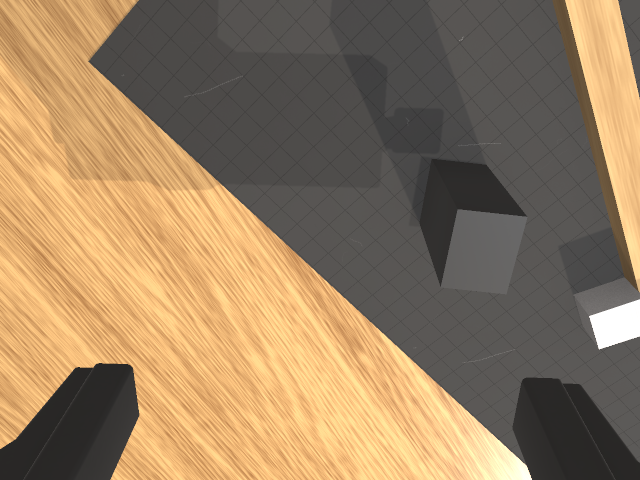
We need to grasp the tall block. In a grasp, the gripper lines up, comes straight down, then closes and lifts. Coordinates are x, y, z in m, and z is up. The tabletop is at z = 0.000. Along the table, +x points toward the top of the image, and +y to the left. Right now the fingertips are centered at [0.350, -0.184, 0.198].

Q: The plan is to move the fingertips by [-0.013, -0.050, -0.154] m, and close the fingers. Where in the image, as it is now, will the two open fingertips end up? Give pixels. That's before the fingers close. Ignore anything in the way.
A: [358, 195] and [530, 200]

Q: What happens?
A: It's held firmly, and lifts cleanly.

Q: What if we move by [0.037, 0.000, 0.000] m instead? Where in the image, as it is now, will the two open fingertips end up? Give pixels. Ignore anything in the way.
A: [110, 222] and [545, 235]

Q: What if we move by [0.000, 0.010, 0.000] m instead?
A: [87, 389] and [465, 402]

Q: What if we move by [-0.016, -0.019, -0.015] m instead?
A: [243, 407] and [569, 418]
